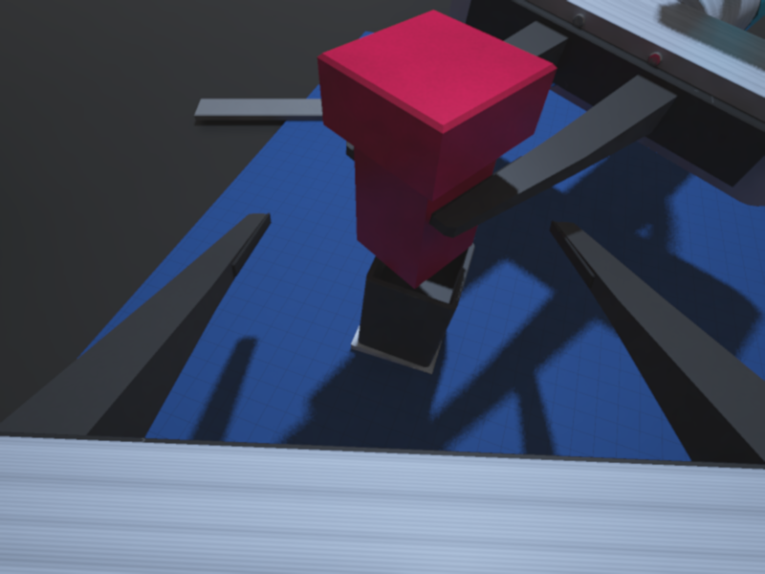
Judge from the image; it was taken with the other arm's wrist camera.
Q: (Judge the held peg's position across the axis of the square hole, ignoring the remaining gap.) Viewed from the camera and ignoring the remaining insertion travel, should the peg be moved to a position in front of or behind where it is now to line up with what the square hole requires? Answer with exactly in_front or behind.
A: in_front

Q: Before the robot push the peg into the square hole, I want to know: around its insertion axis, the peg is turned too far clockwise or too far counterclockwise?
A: Too far clockwise

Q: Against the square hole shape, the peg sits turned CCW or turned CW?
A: CW

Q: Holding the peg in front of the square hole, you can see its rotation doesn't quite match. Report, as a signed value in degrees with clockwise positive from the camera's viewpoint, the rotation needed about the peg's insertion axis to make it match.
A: -28 degrees

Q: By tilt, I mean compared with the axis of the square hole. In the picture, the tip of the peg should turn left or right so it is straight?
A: left

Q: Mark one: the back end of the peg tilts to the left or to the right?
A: left

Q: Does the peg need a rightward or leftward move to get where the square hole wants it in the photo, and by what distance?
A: Rightward, 4.8 mm

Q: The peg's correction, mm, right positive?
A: 4.8 mm
